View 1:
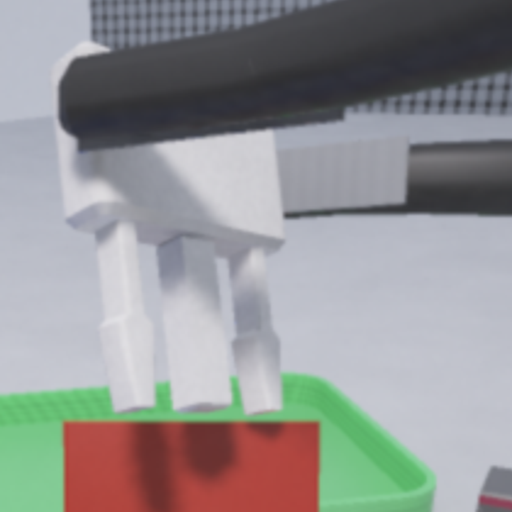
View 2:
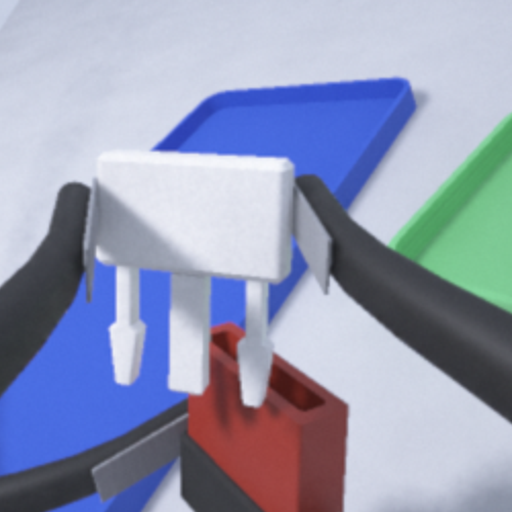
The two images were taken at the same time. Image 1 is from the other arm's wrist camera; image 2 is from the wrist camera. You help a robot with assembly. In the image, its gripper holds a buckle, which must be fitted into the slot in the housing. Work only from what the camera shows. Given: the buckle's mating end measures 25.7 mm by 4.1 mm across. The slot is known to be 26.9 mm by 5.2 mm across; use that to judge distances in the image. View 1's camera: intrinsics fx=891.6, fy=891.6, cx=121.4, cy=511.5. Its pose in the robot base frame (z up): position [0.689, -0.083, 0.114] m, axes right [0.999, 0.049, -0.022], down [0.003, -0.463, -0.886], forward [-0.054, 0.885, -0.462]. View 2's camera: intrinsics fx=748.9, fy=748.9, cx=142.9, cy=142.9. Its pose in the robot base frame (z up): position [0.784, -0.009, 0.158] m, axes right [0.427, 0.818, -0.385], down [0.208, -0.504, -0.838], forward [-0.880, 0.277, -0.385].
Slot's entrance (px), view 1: (189, 421)
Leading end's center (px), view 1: (203, 410)
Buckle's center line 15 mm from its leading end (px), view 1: (188, 276)
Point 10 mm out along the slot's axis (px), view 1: (189, 342)
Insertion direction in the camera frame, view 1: [0.00, 1.00, 0.06]
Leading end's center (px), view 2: (189, 389)
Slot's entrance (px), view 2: (261, 366)
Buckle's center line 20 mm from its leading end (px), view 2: (191, 263)
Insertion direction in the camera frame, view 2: [0.02, 0.97, 0.24]
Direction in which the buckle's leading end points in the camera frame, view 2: [-0.01, 0.99, 0.10]
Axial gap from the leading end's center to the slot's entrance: 0.7 mm
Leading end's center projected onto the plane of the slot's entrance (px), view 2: (189, 392)
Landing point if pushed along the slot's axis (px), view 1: (203, 416)
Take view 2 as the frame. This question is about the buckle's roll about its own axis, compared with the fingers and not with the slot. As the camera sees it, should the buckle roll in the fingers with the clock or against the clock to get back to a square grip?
against the clock
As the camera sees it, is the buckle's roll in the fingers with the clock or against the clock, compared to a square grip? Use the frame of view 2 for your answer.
with the clock
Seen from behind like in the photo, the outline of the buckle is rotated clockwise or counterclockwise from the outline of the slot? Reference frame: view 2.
counterclockwise
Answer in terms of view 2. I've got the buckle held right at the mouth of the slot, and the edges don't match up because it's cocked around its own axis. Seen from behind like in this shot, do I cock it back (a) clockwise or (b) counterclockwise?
a
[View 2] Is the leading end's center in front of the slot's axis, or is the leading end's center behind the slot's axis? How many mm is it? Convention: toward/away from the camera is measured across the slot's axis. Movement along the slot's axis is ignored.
In front, 8.6 mm
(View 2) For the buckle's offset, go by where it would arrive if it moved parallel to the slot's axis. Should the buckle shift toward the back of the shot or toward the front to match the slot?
Toward the back
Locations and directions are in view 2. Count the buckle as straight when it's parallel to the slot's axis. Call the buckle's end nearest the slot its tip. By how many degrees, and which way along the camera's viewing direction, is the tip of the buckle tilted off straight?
8° toward the camera
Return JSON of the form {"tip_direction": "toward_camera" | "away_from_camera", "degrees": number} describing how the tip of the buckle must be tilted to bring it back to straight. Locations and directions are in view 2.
{"tip_direction": "away_from_camera", "degrees": 8}
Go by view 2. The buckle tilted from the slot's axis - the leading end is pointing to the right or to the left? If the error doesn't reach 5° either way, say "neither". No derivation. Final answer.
neither
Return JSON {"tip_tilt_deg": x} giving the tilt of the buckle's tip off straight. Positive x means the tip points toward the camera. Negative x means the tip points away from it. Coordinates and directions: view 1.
{"tip_tilt_deg": 5}
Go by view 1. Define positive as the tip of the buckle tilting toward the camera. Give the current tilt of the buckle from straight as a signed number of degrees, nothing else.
5
